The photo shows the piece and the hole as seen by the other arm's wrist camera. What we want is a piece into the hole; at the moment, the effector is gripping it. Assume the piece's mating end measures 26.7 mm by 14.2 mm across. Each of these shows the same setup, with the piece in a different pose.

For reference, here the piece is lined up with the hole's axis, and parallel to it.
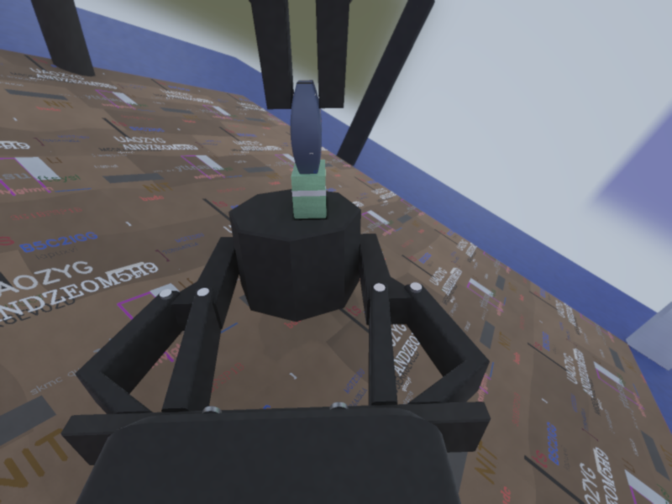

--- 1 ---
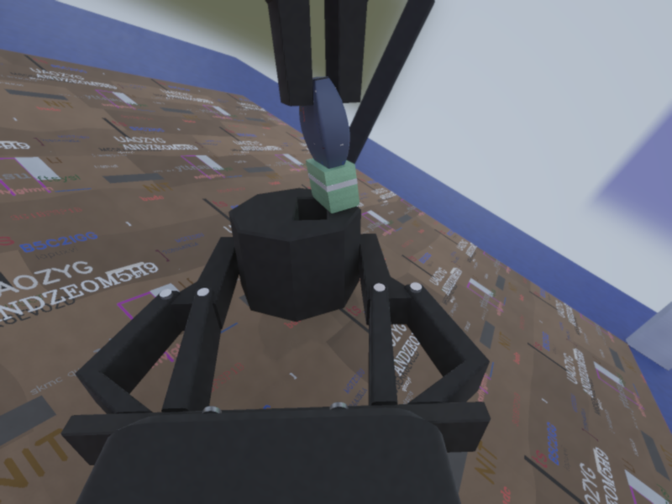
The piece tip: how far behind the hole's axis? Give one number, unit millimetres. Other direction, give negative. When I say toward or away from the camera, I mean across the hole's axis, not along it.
3.4
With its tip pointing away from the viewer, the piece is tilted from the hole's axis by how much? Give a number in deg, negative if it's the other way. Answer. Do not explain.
0
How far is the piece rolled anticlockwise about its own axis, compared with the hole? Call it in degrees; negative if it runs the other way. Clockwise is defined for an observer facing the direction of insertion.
20
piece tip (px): x=335, y=201
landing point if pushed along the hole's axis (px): x=335, y=204
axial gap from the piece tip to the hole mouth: 1.6 mm

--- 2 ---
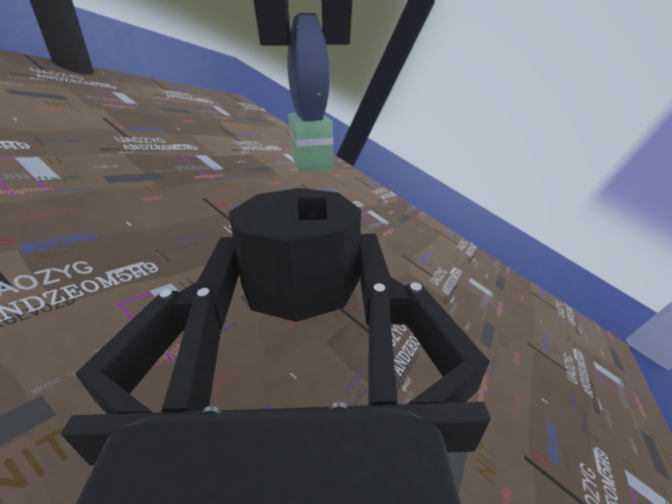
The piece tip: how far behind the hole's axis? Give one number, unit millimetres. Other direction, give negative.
-2.5
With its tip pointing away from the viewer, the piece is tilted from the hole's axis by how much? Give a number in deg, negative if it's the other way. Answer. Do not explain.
0
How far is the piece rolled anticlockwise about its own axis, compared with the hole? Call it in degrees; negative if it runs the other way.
11
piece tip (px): x=310, y=163
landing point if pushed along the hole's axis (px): x=313, y=209
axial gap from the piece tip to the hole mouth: 21.8 mm

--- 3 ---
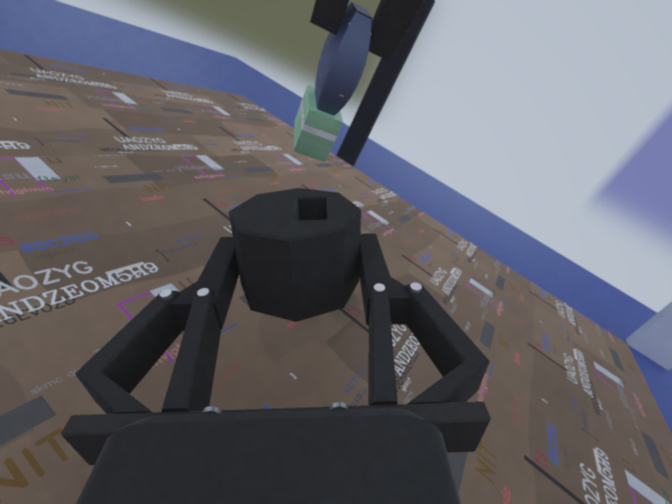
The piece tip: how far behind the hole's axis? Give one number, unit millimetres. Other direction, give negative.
5.5
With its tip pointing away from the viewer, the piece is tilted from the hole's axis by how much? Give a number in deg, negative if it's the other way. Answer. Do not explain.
15
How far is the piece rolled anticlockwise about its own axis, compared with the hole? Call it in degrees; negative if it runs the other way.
6
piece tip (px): x=308, y=142
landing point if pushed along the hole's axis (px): x=311, y=203
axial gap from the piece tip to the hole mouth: 29.1 mm

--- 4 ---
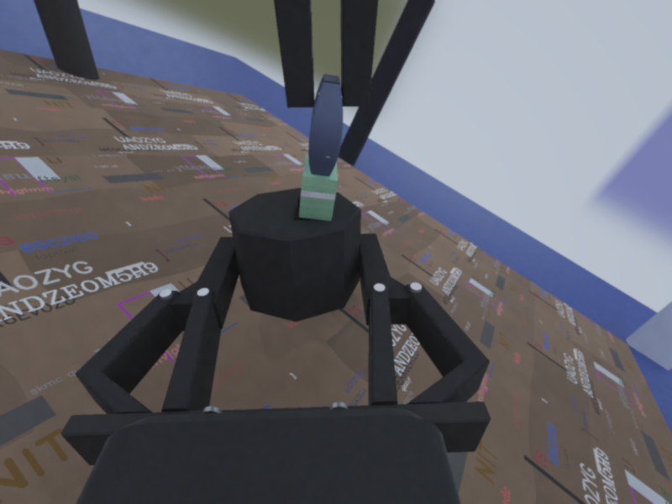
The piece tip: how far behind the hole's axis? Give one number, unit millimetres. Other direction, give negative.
-3.6
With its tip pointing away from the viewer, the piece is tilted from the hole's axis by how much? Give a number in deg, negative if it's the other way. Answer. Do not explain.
6
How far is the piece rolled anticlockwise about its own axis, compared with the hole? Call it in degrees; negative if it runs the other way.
0
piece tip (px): x=315, y=205
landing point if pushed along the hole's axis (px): x=316, y=210
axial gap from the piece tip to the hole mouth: 2.4 mm

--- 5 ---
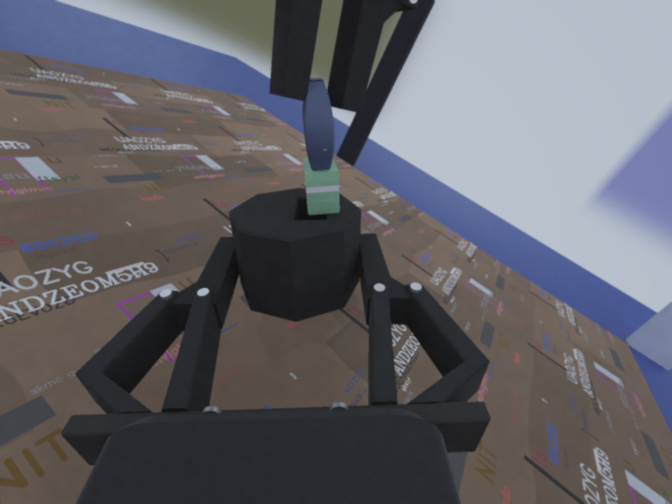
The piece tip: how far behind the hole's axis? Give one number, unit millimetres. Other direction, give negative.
2.8
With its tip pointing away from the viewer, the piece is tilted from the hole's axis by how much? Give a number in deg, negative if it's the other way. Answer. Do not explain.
0
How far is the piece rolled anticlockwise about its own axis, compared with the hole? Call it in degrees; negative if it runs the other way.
4
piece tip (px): x=321, y=203
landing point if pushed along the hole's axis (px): x=322, y=205
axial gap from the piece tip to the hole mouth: 0.7 mm

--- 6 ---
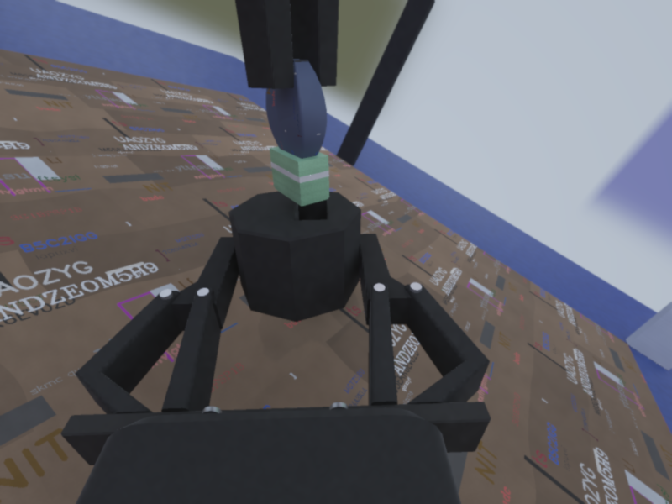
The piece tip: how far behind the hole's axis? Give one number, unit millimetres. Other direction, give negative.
-1.9
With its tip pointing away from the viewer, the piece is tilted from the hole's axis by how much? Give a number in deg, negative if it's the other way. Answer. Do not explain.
2
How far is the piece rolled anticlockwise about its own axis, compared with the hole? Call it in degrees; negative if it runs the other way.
32
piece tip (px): x=300, y=193
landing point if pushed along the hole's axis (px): x=301, y=209
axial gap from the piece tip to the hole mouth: 7.8 mm

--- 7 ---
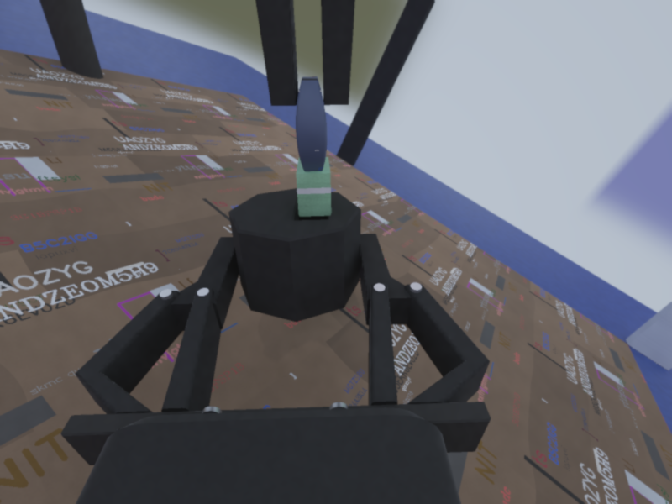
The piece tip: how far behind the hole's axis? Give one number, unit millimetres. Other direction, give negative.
-0.7
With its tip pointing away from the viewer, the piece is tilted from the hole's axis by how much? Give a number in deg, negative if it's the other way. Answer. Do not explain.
0
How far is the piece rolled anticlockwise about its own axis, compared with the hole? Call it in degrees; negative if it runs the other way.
1
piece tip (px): x=315, y=205
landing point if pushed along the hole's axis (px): x=315, y=208
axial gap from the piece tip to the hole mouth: 1.4 mm
